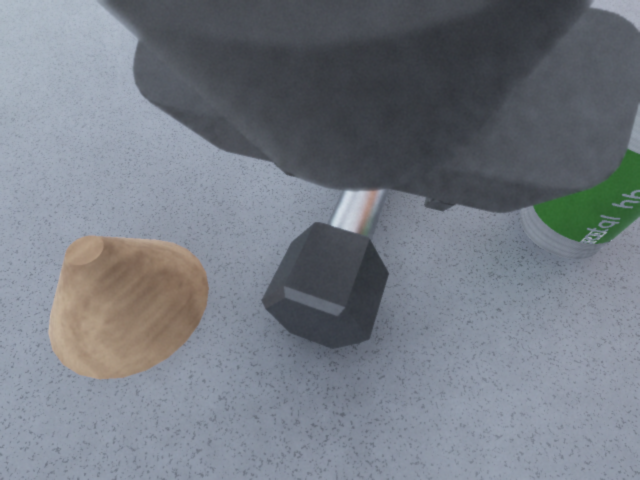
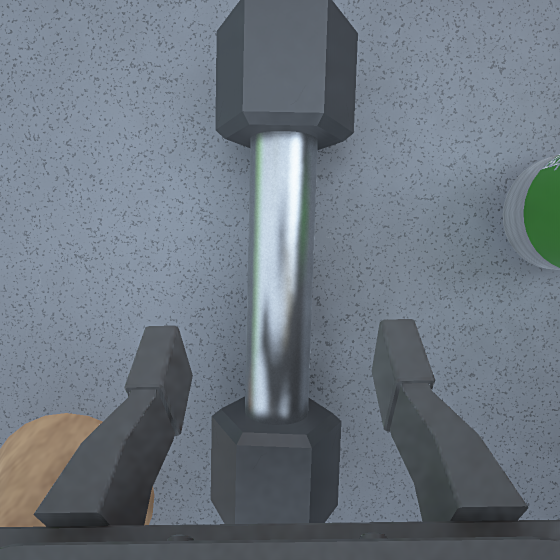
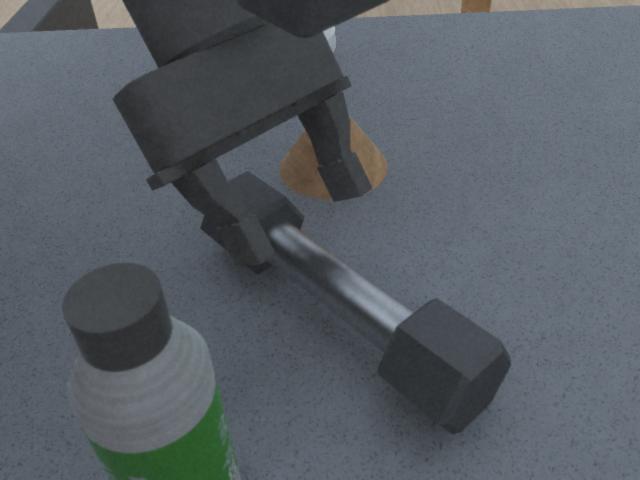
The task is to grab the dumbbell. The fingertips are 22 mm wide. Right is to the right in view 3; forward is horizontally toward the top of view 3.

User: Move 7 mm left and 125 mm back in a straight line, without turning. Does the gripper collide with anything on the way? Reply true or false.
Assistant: true
